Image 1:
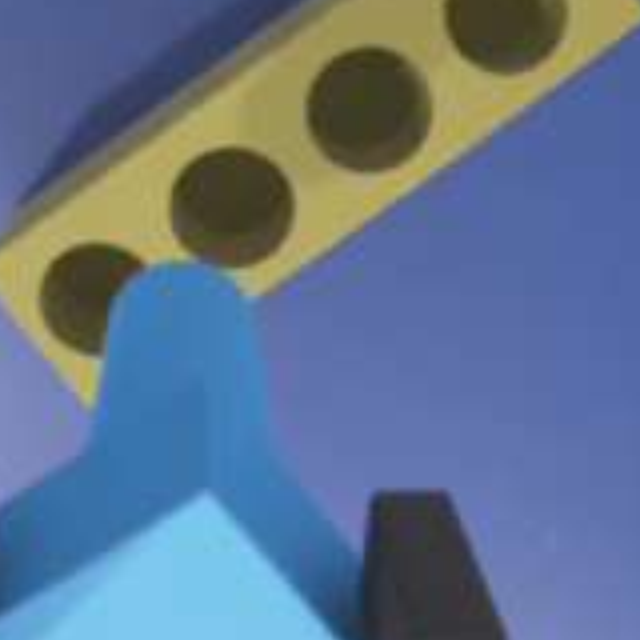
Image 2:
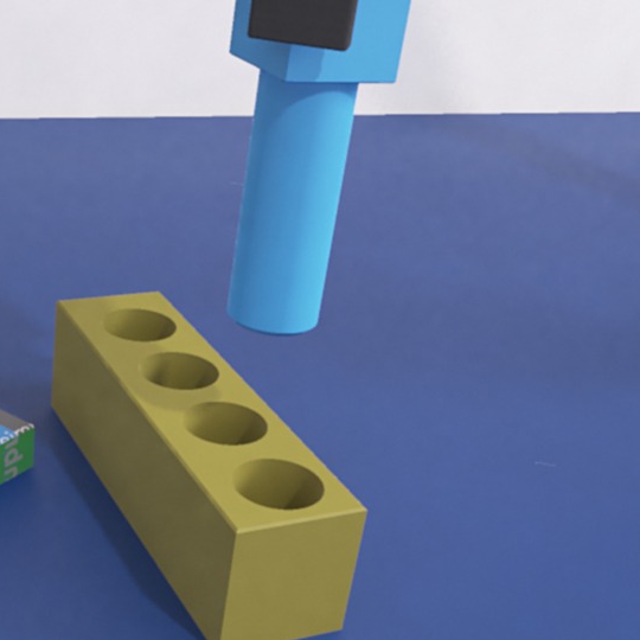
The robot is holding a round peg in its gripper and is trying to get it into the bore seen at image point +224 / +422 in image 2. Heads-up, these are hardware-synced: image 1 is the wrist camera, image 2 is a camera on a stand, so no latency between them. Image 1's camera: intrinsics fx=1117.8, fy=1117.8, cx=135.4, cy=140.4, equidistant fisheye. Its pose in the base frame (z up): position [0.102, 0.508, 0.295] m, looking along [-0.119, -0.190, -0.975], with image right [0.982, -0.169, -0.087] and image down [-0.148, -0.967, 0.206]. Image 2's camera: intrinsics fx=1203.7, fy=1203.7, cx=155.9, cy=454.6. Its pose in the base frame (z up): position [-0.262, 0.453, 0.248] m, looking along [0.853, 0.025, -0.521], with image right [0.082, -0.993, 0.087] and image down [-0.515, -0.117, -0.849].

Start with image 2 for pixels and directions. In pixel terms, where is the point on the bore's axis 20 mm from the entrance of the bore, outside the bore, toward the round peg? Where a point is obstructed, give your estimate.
[231, 370]
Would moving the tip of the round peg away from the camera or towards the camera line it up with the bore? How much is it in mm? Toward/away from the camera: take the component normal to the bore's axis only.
away, 10.4 mm
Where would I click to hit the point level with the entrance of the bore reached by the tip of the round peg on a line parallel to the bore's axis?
[252, 442]
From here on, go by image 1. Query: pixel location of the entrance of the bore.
[231, 208]
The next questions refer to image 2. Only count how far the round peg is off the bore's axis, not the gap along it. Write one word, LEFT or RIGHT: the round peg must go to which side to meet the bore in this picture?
LEFT
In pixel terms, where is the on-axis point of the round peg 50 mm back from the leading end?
[295, 161]
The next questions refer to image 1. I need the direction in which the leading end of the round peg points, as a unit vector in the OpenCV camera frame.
[0.05, -0.21, 0.98]
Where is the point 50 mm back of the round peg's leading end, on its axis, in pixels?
[179, 442]
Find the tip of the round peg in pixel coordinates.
[182, 324]
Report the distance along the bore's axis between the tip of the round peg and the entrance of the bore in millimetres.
44.2 mm
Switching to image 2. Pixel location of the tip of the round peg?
[271, 320]
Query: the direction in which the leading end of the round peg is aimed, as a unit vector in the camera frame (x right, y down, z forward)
[-0.10, 0.87, 0.49]
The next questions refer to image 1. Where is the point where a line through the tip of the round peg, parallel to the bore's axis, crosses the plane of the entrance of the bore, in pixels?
[191, 255]
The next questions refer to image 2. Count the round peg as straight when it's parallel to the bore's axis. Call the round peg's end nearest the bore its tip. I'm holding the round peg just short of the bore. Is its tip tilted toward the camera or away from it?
Toward the camera.
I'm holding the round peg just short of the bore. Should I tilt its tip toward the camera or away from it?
Away from the camera.
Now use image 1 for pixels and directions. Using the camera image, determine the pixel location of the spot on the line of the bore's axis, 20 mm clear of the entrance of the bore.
[231, 233]
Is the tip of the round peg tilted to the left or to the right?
The tip is tilted to the left.
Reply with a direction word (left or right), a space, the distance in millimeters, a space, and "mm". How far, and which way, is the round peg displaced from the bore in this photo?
left 8.5 mm
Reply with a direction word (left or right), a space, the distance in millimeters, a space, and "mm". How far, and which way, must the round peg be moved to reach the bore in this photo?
right 8.5 mm
